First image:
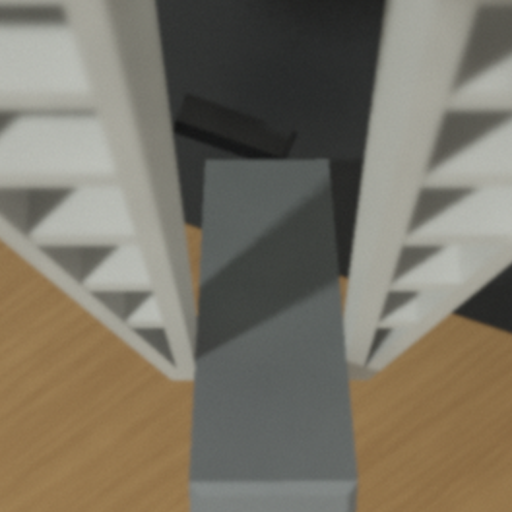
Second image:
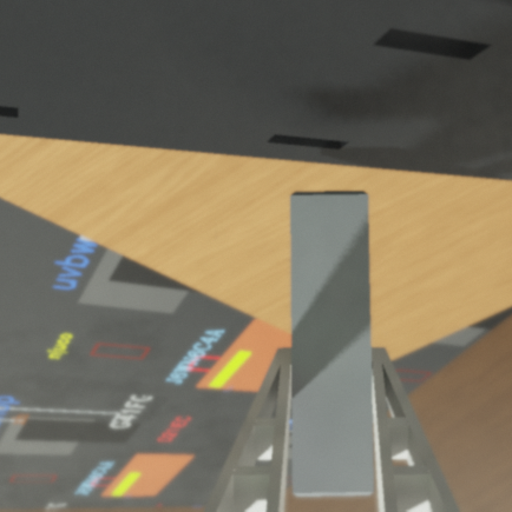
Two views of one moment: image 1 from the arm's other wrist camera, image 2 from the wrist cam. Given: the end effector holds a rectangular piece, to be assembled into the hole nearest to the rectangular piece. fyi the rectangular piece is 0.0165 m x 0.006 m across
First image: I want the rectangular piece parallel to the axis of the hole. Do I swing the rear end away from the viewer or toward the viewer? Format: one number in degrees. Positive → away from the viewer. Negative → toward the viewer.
-5.7
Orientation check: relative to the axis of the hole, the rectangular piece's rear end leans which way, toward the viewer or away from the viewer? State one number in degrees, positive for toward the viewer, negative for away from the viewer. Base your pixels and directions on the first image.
-5.7
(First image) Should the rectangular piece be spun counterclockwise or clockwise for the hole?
Clockwise
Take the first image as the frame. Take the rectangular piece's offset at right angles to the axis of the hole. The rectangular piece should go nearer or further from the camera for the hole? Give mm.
Nearer, 1.4 mm.
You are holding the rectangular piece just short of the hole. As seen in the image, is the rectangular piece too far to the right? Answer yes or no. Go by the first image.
Yes
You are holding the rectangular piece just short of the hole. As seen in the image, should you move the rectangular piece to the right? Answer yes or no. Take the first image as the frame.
No
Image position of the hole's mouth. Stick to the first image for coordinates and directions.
(234, 132)
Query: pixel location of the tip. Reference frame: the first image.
(266, 175)
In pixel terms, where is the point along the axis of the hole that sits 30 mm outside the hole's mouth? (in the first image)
(230, 232)
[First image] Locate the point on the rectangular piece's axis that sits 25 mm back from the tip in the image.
(269, 283)
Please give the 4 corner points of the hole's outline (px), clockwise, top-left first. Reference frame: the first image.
(186, 92), (298, 132), (281, 170), (171, 132)
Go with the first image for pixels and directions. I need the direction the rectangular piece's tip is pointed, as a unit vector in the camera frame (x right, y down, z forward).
[-0.01, -0.62, 0.78]
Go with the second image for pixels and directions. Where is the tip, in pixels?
(329, 192)
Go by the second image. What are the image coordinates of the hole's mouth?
(307, 142)
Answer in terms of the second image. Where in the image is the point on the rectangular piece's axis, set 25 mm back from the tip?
(330, 309)
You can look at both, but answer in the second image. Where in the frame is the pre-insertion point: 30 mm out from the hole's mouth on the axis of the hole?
(308, 280)
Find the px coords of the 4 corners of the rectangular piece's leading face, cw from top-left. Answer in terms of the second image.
(294, 191), (363, 190), (362, 192), (295, 193)
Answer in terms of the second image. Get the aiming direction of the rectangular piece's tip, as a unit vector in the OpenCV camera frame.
[-0.01, -0.99, 0.12]
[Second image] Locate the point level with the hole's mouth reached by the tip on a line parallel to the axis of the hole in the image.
(328, 144)
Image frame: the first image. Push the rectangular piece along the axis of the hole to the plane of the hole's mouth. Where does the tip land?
(266, 142)
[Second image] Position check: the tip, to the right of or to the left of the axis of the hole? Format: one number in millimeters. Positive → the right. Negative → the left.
4.6
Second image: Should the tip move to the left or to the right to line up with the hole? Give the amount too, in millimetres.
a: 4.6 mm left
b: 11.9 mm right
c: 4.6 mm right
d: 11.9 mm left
a
